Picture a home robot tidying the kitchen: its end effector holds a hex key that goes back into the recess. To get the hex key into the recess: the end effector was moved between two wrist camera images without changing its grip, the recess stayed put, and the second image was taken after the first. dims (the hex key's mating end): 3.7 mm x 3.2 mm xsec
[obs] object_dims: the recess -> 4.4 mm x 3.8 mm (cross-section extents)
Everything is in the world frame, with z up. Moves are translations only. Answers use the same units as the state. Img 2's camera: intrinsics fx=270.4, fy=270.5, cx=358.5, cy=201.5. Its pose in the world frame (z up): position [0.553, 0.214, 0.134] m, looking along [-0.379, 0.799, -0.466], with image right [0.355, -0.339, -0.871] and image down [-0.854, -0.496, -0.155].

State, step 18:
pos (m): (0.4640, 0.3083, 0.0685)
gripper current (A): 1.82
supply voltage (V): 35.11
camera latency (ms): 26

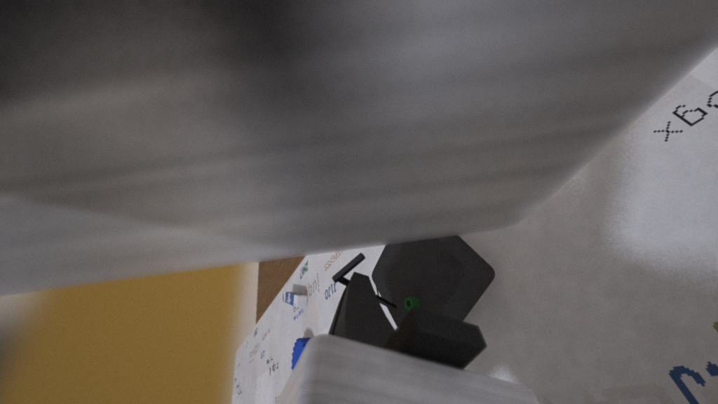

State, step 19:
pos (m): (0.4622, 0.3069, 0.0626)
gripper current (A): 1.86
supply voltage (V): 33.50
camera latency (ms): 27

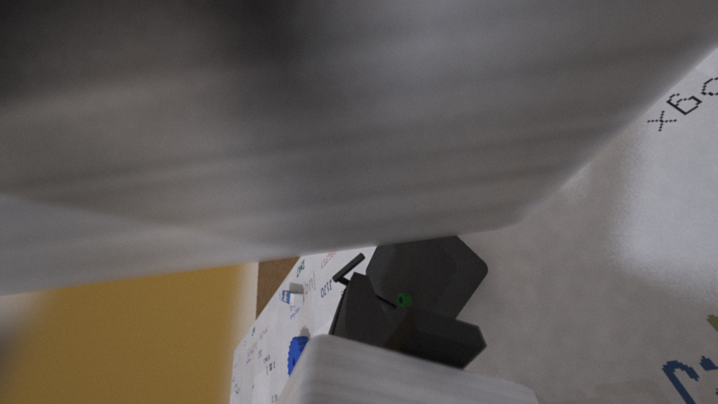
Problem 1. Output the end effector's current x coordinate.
0.4622
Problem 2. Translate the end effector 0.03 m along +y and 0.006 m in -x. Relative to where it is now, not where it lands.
(-0.0060, 0.0300, 0.0000)
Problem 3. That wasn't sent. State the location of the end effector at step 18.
(0.4640, 0.3083, 0.0685)
